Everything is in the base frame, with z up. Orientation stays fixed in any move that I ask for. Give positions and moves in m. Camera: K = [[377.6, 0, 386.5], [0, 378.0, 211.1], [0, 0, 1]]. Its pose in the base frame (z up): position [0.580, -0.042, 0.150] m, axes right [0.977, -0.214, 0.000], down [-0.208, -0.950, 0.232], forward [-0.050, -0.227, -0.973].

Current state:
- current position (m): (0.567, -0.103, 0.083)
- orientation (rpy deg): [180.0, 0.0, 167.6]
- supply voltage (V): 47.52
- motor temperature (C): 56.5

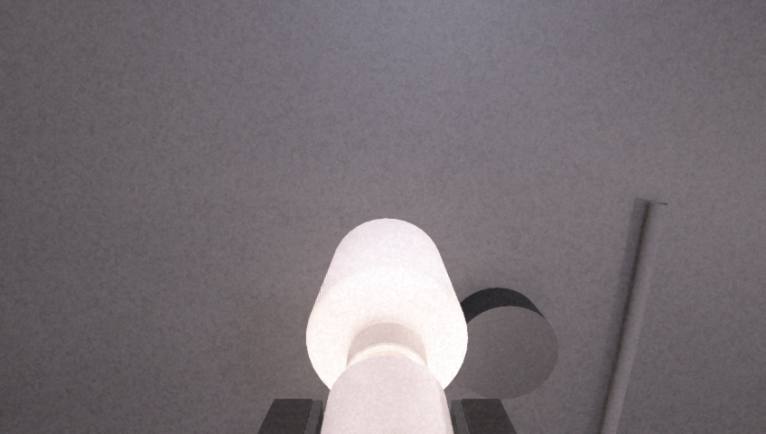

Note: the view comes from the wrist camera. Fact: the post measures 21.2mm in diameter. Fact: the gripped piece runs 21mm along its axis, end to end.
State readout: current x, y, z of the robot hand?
(0.567, -0.103, 0.083)
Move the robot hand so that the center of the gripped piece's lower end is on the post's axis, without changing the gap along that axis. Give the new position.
(0.567, -0.103, 0.083)
